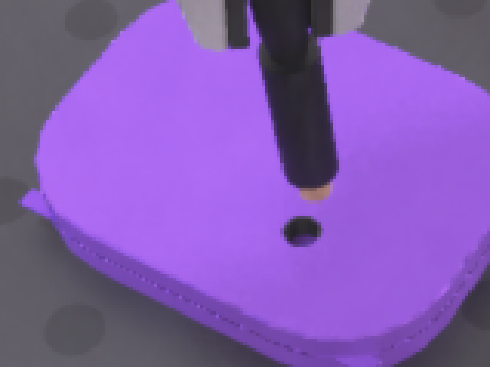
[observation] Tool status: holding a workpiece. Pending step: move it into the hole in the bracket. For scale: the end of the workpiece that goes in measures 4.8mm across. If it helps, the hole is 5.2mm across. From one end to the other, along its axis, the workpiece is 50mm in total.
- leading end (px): (315, 189)
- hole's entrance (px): (301, 231)
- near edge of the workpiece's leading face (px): (316, 203)
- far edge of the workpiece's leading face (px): (313, 176)
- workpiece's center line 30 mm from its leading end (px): (285, 34)
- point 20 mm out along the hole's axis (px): (290, 137)
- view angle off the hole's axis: 38 degrees
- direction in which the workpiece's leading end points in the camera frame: [0.08, 0.43, 0.90]
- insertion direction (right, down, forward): [0.03, 0.44, 0.90]

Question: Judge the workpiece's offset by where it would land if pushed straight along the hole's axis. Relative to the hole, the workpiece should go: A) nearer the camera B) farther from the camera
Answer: A

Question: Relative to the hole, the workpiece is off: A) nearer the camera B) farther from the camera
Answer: B

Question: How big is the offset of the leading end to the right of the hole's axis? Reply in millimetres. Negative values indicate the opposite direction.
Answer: 3

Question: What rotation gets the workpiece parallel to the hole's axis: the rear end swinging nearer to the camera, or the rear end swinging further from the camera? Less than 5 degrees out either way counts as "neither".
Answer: neither

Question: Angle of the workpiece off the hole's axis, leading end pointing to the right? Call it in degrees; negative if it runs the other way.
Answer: 3

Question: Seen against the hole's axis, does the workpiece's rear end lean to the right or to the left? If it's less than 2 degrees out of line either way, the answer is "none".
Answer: left
